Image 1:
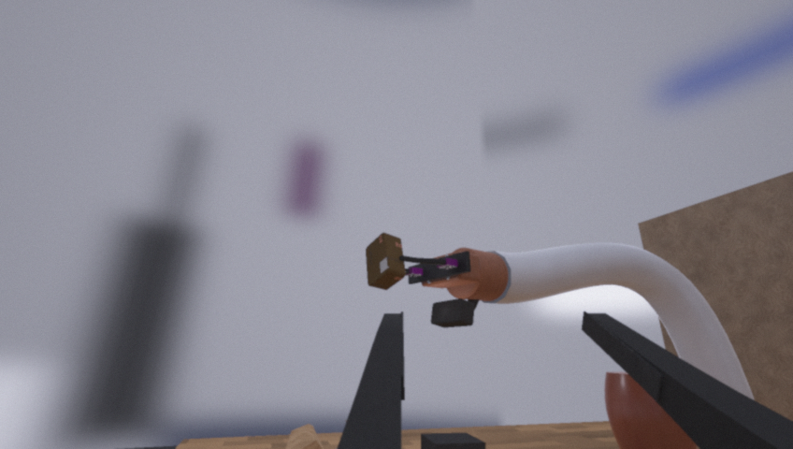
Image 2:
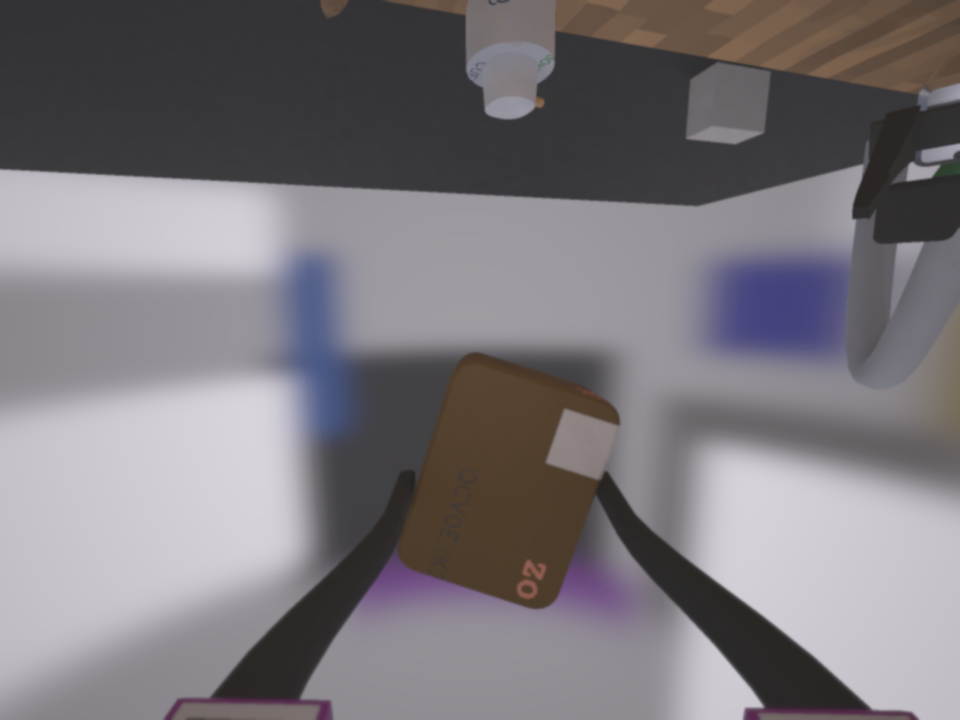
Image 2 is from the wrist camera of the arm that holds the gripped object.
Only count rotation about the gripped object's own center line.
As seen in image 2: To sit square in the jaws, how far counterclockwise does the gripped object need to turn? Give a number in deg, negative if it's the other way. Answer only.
+18.2

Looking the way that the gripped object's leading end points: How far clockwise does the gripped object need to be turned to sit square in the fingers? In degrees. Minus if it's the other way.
-18.2

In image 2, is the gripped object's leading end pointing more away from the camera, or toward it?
away

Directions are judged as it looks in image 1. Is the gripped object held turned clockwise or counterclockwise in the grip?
counterclockwise
